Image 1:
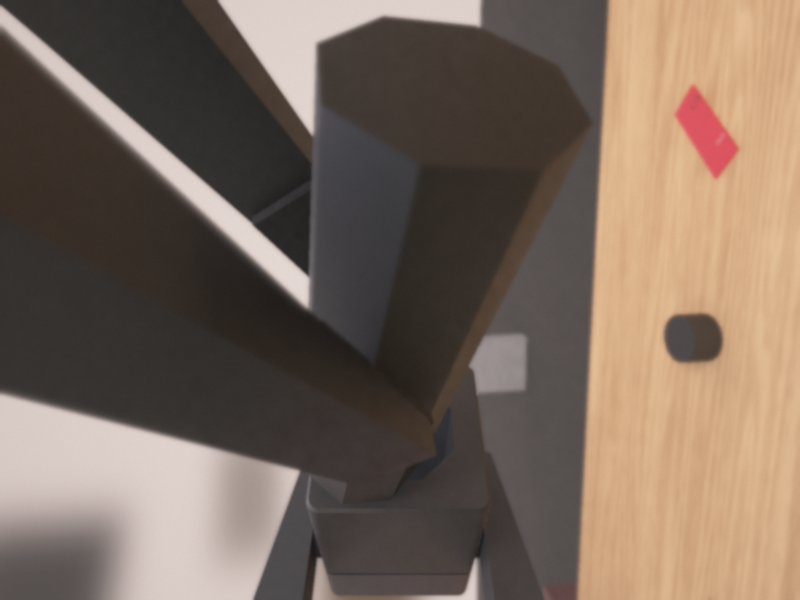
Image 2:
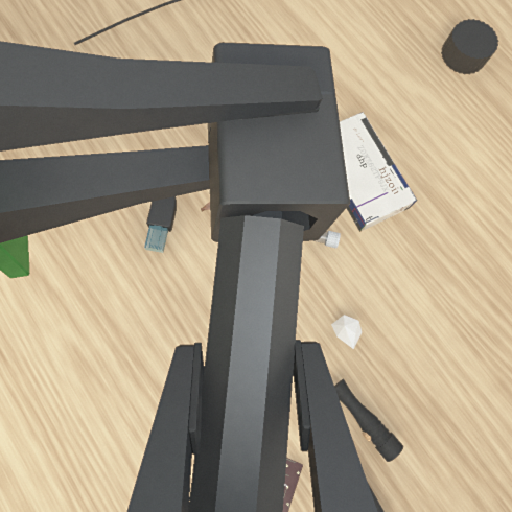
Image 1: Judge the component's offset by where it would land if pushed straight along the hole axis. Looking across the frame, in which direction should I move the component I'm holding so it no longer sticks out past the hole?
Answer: To the right.

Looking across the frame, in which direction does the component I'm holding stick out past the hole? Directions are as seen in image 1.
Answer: To the left.

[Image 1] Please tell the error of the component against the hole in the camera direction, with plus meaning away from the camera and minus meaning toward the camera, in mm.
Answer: -3.2 mm

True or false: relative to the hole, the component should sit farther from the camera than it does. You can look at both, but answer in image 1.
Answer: True

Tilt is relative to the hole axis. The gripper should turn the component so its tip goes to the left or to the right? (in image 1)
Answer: So the tip goes to the right.

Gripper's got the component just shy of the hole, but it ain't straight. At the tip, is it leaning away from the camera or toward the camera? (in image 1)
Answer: Away

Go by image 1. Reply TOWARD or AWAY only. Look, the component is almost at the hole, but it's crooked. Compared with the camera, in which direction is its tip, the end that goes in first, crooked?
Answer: AWAY

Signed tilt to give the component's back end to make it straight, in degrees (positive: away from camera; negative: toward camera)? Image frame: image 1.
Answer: +8°
